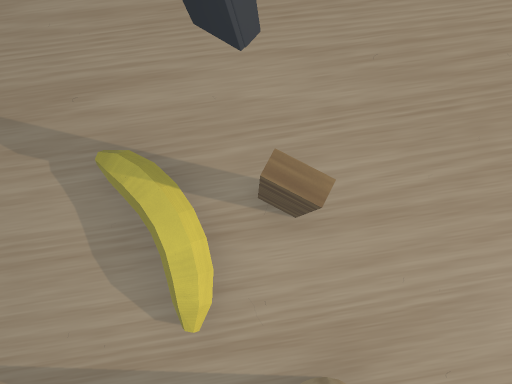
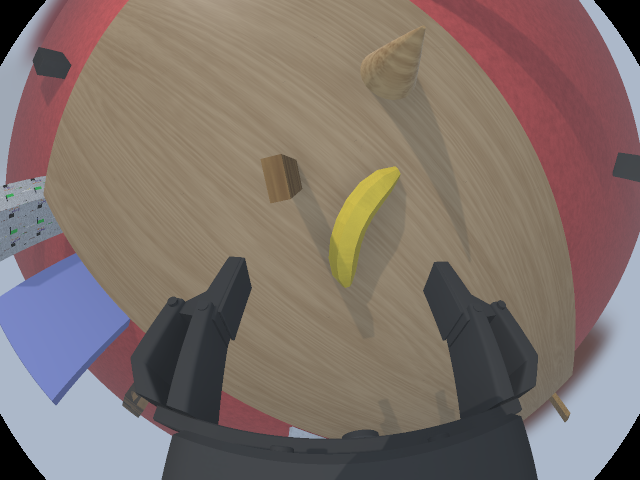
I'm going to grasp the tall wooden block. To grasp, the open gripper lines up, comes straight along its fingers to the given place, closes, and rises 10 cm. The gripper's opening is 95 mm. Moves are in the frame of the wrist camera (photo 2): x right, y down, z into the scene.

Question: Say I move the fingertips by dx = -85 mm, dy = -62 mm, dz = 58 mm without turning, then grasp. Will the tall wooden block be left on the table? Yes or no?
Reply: Yes

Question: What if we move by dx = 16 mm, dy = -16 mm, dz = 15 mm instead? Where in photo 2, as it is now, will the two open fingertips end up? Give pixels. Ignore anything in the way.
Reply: (283, 242) and (440, 246)

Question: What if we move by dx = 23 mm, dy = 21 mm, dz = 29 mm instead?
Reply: (298, 298) and (436, 297)

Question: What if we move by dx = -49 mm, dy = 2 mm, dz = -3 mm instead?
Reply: (169, 274) and (337, 285)

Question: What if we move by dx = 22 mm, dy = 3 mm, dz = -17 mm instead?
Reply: (286, 287) and (478, 284)
